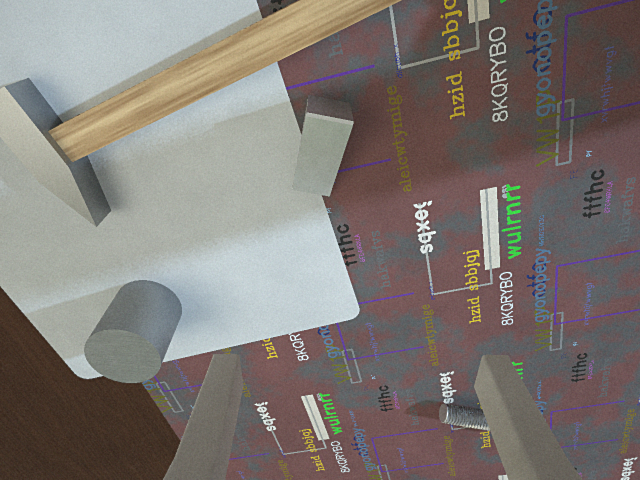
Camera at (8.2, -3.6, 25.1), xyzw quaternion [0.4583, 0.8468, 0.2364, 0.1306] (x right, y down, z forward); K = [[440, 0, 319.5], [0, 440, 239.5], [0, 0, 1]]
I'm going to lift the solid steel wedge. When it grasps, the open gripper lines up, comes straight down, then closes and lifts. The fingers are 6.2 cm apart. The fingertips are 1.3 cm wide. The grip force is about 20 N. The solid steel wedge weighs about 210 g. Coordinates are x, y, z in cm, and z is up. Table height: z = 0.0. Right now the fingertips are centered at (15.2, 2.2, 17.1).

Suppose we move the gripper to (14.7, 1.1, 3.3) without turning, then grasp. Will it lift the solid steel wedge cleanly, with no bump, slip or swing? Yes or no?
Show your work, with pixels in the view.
Open fingertips: (269, 151) and (389, 151)
Their height above the table: 3.3 cm
Way in: clear.
Between the pads: nothing. They close 0.2 cm short of it.
Answer: No

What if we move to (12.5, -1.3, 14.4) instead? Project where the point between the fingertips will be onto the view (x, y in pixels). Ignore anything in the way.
(306, 186)

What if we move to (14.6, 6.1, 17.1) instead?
(488, 414)

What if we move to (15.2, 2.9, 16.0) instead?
(377, 353)

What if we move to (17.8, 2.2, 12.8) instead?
(310, 323)

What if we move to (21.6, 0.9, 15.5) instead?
(218, 428)

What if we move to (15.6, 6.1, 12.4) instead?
(428, 322)
